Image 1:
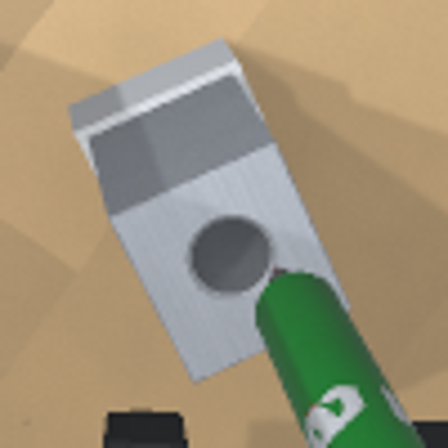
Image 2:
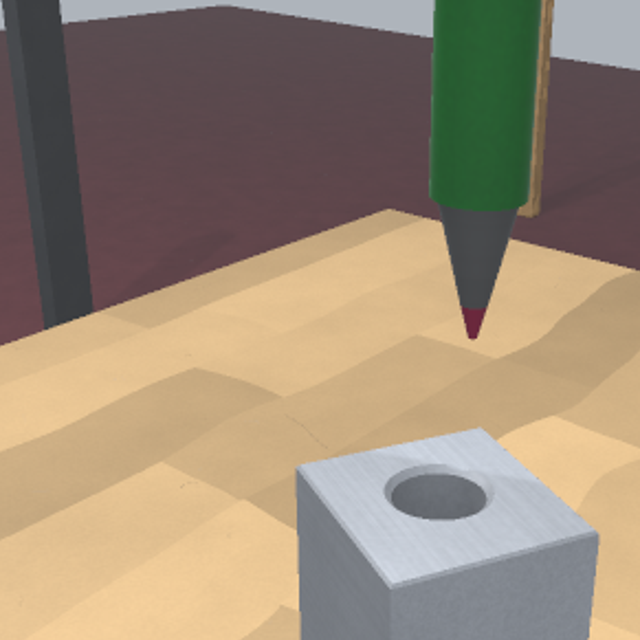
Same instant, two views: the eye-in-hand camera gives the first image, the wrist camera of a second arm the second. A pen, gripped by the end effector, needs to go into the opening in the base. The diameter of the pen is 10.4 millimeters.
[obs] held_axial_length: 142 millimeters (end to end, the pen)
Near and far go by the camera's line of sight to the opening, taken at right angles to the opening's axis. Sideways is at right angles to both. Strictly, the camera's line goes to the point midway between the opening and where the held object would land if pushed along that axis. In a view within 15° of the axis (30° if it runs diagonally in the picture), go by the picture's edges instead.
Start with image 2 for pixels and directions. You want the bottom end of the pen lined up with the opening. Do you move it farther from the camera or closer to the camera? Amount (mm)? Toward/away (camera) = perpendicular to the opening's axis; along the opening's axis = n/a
4.1 mm closer
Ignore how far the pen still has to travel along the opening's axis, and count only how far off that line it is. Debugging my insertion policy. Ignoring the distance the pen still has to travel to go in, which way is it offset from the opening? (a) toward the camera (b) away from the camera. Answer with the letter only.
b
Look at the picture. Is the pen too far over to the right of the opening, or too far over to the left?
right
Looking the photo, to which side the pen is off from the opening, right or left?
Right
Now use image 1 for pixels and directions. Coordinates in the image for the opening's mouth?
(232, 258)
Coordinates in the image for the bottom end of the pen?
(276, 270)
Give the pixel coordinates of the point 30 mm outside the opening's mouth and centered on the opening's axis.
(266, 335)
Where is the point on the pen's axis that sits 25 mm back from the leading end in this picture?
(311, 339)
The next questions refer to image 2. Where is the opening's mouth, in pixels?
(439, 491)
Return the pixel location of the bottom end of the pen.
(472, 337)
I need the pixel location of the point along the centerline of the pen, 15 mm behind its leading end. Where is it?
(478, 205)
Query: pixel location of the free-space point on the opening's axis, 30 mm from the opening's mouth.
(448, 236)
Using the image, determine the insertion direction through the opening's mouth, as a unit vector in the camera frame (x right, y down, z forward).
[-0.05, 0.90, 0.44]
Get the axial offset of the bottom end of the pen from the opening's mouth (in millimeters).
17.3
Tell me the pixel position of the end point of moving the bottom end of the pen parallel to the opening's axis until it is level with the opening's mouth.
(466, 474)
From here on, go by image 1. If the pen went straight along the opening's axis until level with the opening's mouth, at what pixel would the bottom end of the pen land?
(256, 230)
